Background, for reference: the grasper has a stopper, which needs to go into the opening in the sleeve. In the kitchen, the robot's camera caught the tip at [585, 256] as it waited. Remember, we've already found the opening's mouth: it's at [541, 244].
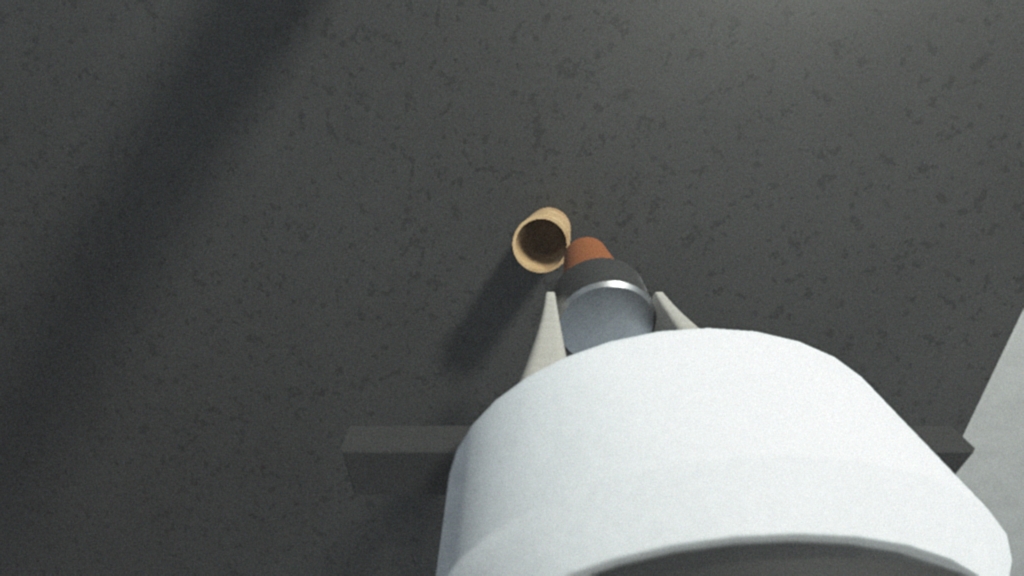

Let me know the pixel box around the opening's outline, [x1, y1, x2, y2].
[515, 219, 566, 269]
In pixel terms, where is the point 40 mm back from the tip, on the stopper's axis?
[605, 325]
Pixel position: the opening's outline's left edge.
[515, 244]
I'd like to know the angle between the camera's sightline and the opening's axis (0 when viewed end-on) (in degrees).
9 deg
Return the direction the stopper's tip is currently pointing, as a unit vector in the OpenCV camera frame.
[0.00, -0.52, 0.85]
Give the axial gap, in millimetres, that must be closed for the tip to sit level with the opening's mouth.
Hard to tell when looking along the axis: about 15 to 34 mm. A look from the side would help.
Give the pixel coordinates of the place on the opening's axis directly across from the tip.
[536, 253]
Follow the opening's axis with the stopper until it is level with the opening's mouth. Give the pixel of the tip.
[583, 247]
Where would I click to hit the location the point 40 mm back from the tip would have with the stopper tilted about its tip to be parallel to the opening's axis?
[589, 281]
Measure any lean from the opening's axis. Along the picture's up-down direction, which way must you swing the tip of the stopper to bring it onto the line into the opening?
Downward
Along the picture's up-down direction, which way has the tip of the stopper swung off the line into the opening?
Upward
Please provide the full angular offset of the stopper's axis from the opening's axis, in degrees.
20 deg
